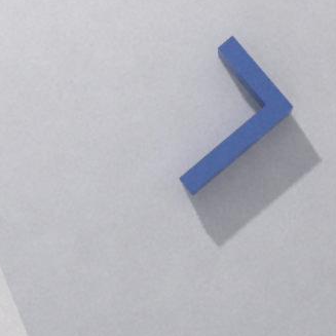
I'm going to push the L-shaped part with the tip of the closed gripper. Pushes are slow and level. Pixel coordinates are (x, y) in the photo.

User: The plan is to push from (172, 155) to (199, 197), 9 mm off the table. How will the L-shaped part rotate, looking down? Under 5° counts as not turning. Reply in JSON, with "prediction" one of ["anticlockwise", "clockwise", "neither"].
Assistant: {"prediction": "anticlockwise"}
